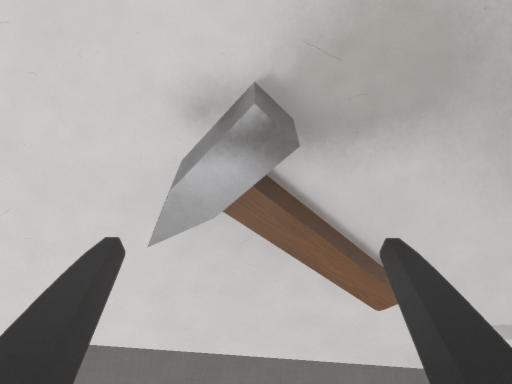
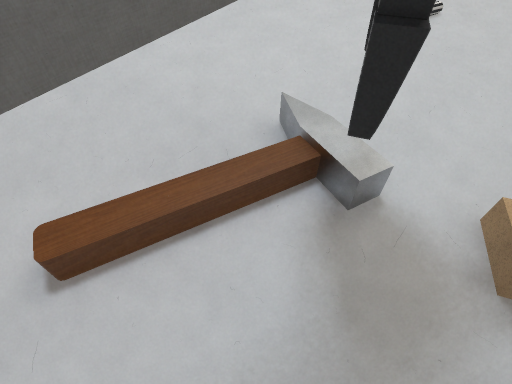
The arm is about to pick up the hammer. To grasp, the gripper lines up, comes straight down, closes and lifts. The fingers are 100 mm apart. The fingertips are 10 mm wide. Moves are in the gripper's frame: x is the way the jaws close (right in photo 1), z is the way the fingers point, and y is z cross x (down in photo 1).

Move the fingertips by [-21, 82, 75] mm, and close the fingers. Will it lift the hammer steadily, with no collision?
No.

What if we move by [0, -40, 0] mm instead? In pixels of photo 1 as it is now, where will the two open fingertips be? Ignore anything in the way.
[82, 155] and [422, 157]

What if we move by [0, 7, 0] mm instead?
[128, 256] and [376, 257]
